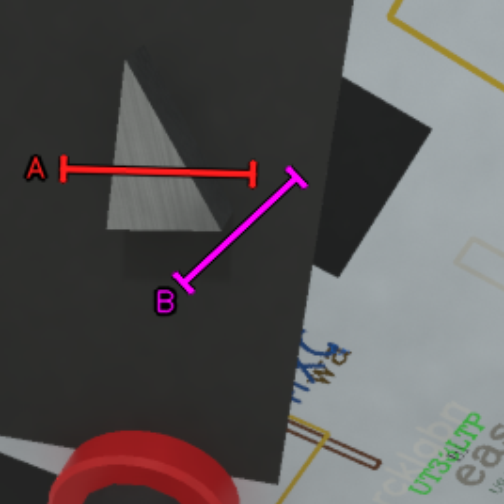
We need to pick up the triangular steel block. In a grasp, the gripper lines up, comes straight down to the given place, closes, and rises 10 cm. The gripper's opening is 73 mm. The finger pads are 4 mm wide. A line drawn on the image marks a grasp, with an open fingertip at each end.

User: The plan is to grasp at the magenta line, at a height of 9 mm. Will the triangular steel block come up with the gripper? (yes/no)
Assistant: no
